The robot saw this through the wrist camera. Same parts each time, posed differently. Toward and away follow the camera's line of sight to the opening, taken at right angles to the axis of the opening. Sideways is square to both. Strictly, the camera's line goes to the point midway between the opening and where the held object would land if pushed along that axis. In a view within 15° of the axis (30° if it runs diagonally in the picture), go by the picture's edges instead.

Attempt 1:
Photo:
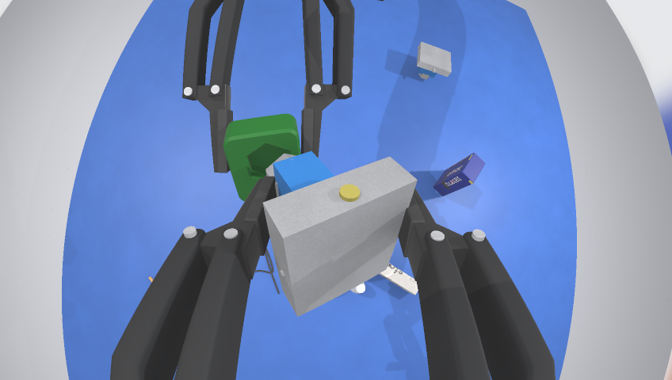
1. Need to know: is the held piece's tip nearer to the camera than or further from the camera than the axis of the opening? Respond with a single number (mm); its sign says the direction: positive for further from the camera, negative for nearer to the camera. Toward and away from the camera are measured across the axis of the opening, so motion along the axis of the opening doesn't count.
+1
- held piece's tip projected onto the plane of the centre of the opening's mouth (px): (285, 165)

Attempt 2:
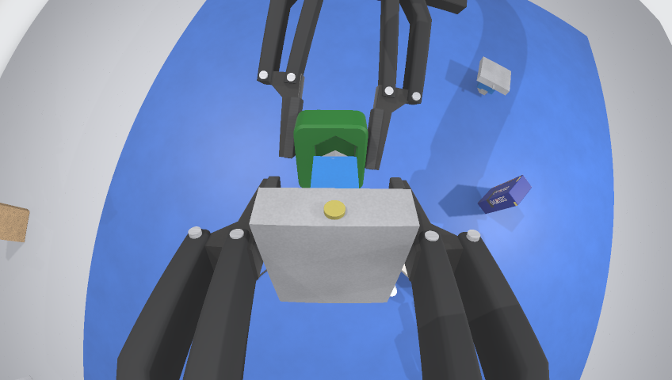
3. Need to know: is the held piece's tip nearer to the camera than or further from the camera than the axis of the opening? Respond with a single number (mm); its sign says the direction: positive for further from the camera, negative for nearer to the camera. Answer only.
0
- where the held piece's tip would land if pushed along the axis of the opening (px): (335, 156)

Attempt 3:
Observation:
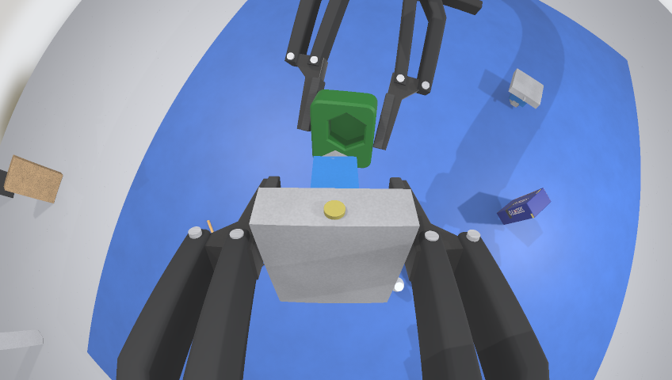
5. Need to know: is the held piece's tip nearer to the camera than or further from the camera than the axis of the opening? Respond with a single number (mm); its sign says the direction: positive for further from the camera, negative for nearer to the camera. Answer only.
+2
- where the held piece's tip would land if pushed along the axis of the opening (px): (344, 135)

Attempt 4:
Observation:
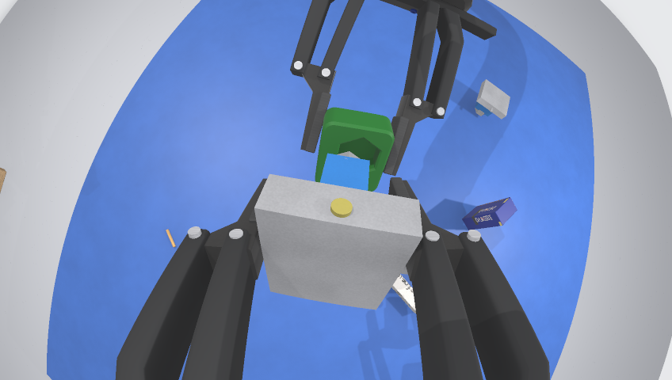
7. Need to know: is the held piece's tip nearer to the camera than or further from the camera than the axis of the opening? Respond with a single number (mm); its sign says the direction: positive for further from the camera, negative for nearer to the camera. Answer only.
-2
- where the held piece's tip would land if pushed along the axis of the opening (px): (346, 155)

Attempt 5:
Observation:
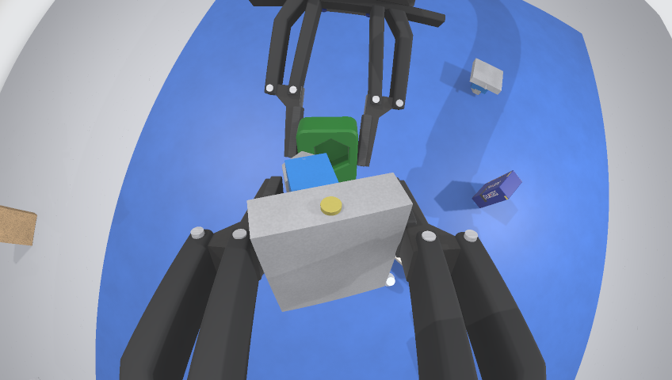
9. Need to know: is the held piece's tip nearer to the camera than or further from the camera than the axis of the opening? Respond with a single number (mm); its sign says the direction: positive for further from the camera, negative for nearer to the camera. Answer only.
-15
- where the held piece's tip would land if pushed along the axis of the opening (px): (308, 133)

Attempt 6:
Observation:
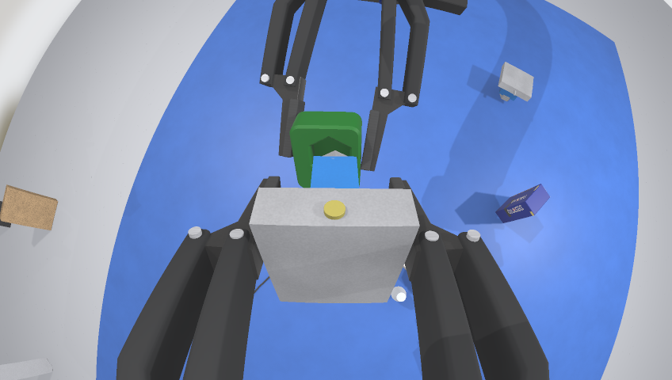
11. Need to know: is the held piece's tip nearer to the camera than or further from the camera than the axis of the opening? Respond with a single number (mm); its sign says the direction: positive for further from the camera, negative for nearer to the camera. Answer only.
-3
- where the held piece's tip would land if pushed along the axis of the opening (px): (337, 153)

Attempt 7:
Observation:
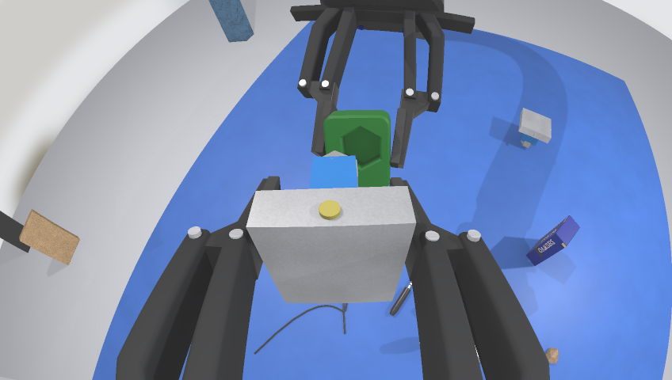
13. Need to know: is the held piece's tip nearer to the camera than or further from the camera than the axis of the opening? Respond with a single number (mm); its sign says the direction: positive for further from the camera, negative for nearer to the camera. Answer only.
+6
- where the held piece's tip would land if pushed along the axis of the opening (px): (343, 153)

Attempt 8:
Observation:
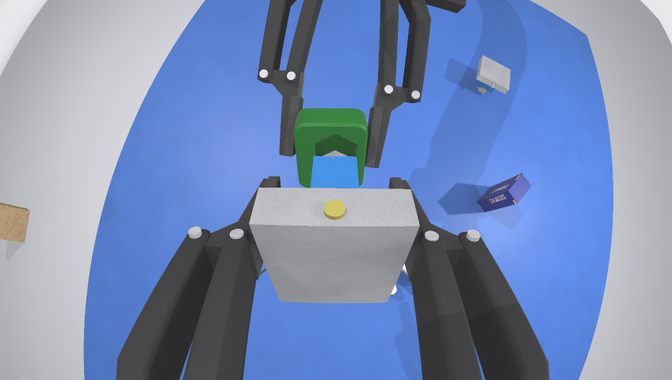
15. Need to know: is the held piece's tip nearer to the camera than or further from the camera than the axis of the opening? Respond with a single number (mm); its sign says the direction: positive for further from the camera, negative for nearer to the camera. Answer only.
0
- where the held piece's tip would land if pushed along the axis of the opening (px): (335, 155)
